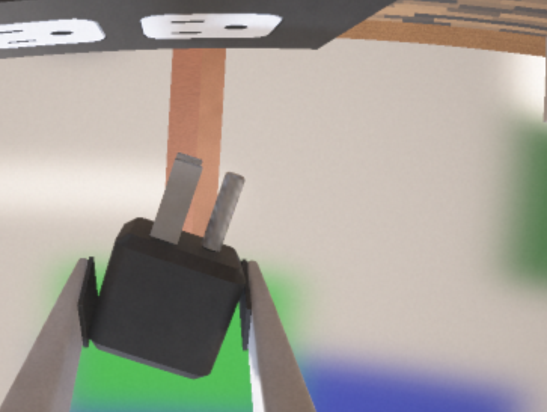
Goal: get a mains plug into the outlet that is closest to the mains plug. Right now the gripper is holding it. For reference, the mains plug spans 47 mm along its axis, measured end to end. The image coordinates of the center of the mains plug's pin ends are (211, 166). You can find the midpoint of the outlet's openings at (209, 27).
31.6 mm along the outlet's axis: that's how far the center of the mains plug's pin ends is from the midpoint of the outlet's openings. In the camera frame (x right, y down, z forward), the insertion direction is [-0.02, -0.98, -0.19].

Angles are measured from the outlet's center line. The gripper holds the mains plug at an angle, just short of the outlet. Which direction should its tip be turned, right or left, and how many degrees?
Left, 20 degrees
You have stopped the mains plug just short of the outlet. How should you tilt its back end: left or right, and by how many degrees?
Right, 20°
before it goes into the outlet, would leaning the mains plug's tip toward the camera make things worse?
yes
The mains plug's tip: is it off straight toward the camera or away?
Toward, by 4°.
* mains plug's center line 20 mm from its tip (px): (183, 247)
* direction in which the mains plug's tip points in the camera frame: [0.31, -0.91, -0.27]
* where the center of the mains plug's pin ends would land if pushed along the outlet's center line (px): (208, 27)
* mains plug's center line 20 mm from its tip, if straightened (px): (213, 253)
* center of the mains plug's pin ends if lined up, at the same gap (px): (213, 165)
